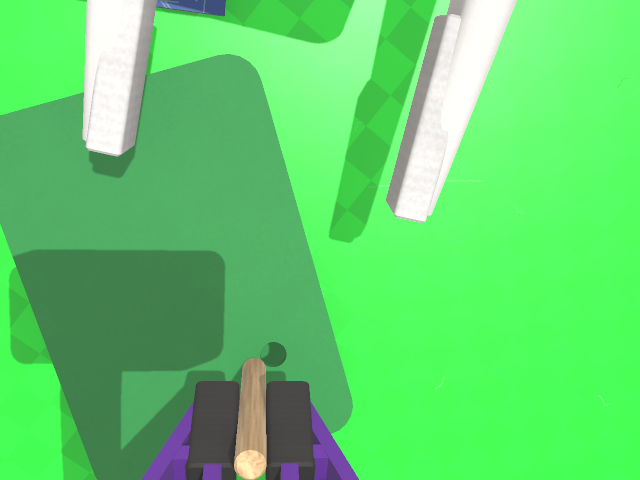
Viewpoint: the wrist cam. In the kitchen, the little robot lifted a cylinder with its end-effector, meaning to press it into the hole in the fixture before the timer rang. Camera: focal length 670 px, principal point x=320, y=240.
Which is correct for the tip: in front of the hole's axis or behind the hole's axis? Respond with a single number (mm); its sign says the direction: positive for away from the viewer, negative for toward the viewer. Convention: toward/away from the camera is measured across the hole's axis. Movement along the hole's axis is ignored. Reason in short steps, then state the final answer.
Tip at x=254, y=368, hole at x=273, y=354
Gap along the axis ≈ 0.2 mm
Pushed straight in, it lands at x=254, y=367
Its miss has a component of 12.5 px away from the viewer
Scale that way ≈ 4.19 px/mm
Offset = 12.5 / 4.19 = 3.0 mm
=> 3.0
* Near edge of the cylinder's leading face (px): x=253, y=359
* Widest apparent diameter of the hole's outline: 26 px
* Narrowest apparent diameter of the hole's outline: 25 px
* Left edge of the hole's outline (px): x=260, y=355
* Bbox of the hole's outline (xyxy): [260, 342, 286, 367]
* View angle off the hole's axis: 20 degrees
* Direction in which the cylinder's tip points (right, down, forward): [-0.08, -0.17, 0.98]
